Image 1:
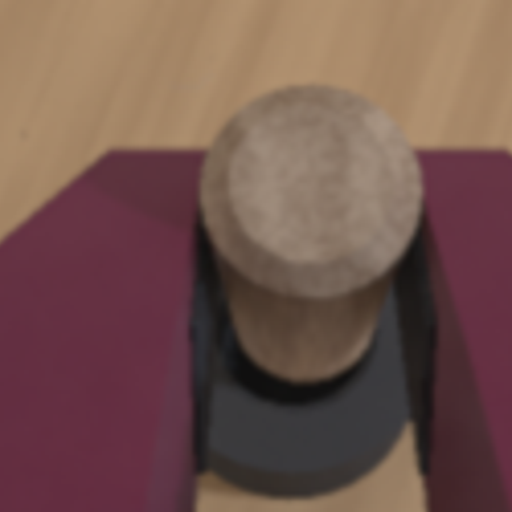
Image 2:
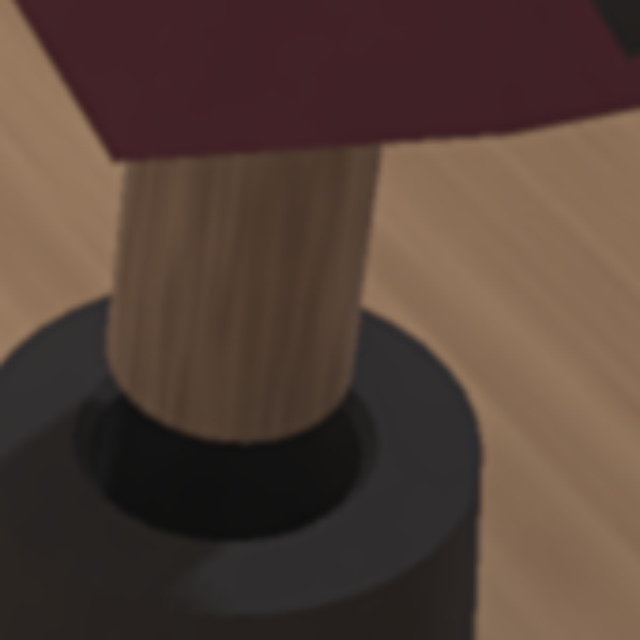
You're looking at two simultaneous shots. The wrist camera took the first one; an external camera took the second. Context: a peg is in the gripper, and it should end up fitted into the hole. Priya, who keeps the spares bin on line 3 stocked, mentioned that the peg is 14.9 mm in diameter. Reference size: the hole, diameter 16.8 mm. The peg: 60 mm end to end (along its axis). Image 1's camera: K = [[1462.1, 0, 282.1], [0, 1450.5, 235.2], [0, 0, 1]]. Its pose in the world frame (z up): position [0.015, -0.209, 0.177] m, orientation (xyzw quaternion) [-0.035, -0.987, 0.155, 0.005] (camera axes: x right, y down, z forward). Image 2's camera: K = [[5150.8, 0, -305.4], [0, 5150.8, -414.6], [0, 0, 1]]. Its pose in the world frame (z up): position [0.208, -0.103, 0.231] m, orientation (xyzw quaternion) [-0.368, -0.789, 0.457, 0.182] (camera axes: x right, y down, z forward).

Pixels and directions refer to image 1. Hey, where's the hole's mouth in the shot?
(292, 329)
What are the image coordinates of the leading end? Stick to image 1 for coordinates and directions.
(304, 312)
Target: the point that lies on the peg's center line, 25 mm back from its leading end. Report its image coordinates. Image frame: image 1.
(306, 272)
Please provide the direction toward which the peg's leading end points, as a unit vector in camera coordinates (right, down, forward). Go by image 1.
[0.01, 0.20, 0.98]
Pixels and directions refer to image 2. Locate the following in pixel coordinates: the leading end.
(226, 376)
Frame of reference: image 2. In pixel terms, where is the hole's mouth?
(225, 439)
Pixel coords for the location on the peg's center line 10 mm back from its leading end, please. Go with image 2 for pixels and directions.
(240, 256)
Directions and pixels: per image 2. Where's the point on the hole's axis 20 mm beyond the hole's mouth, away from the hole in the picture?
(226, 178)
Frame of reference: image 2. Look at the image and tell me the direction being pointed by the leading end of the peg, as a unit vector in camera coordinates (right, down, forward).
[-0.02, 0.81, 0.59]
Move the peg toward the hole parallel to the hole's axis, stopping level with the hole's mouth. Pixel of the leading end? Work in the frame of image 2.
(226, 421)
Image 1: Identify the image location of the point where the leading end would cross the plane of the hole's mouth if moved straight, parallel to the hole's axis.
(304, 320)
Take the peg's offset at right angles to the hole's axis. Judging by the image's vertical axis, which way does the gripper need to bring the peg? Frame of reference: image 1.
Down
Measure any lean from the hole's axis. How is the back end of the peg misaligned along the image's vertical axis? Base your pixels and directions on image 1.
Tilted down
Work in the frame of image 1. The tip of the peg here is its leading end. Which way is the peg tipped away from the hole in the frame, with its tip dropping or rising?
rising
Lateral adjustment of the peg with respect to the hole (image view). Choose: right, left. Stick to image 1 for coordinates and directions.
Left
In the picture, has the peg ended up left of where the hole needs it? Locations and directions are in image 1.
No
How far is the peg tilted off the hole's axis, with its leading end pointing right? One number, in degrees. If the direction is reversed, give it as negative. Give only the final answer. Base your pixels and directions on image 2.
-5
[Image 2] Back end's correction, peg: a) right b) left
b
